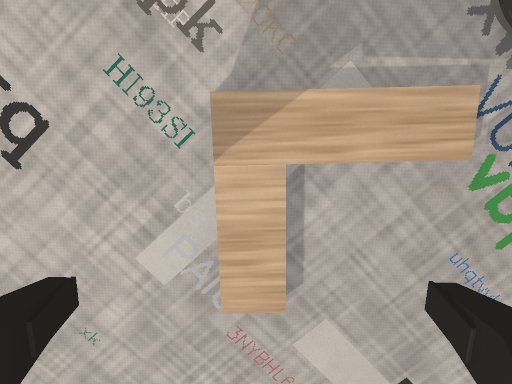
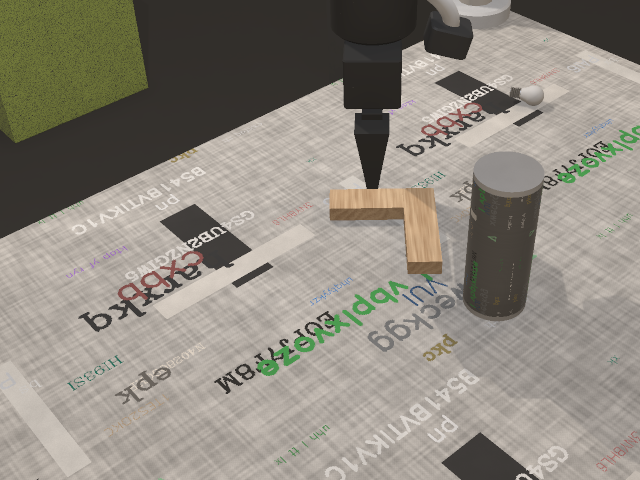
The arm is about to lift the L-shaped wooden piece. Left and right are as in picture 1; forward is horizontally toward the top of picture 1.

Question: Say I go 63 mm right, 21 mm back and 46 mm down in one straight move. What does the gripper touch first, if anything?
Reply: Nothing
